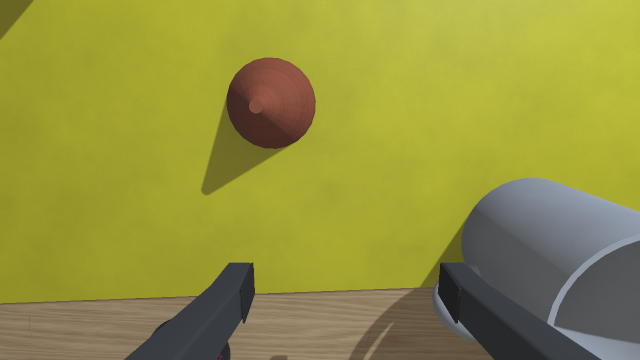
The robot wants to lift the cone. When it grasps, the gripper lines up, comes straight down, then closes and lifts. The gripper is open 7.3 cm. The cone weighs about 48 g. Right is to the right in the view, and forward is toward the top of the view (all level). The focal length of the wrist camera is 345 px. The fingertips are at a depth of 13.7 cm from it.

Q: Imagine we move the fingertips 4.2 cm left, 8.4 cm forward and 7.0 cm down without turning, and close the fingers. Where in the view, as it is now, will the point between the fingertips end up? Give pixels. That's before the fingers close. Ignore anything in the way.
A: [261, 70]

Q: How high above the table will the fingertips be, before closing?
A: 3.4 cm

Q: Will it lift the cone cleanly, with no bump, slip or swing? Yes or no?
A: No

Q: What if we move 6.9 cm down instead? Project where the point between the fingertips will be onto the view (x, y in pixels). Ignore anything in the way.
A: [338, 218]

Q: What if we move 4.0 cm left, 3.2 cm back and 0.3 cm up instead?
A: [248, 351]

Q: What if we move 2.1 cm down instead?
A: [343, 255]
